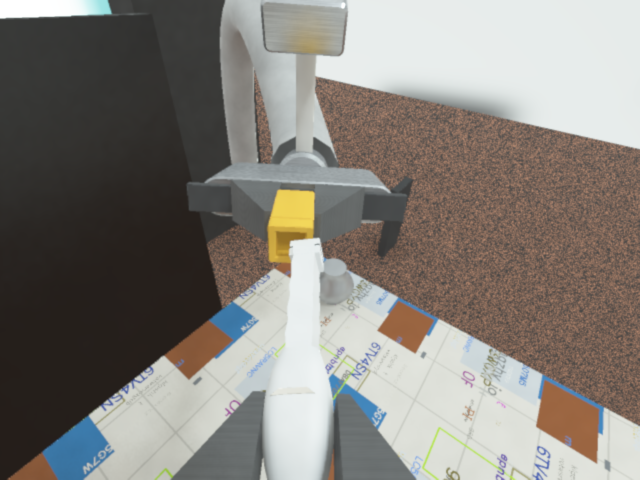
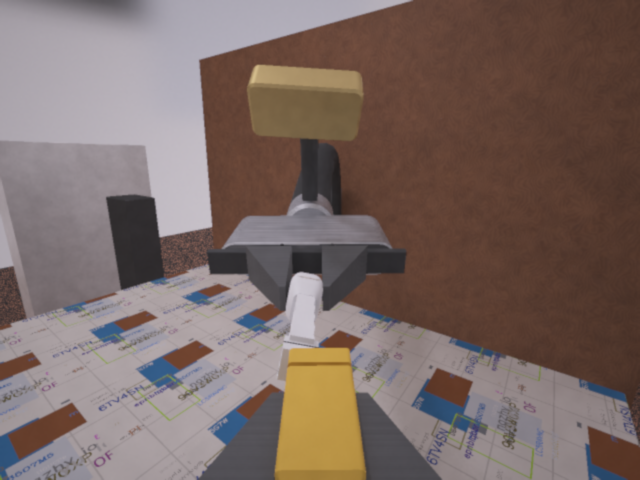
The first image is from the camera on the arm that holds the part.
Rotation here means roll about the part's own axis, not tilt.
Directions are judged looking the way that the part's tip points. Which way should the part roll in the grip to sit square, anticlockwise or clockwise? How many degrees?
Clockwise, 12°
